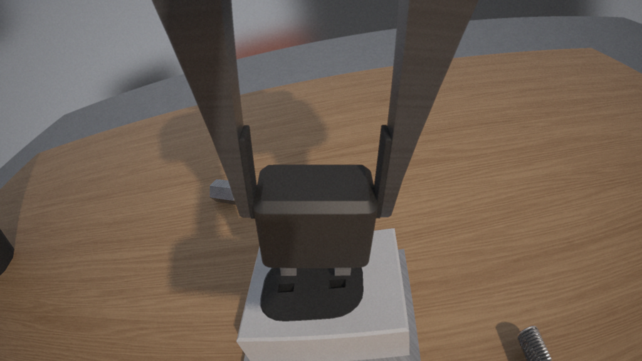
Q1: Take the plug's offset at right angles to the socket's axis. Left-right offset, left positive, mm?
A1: -3.5 mm
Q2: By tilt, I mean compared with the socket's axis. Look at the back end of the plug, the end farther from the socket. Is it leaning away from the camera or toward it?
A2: Toward it
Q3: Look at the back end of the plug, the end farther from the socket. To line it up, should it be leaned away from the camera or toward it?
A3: Away
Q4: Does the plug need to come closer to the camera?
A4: Yes.
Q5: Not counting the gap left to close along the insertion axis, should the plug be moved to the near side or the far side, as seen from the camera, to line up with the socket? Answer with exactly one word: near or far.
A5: near
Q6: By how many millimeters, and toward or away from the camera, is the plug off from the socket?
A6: 1.3 mm away from the camera.
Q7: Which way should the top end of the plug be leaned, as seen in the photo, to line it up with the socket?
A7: Left
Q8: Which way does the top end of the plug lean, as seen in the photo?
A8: Right
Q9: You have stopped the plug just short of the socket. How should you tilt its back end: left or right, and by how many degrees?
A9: Left, 10°
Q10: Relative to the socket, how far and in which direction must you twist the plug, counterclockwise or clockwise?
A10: Twist it 3° clockwise.
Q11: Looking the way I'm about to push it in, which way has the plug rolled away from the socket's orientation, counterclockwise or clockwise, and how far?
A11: Counterclockwise, 3°.
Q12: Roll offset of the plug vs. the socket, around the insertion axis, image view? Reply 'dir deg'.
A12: ccw 3
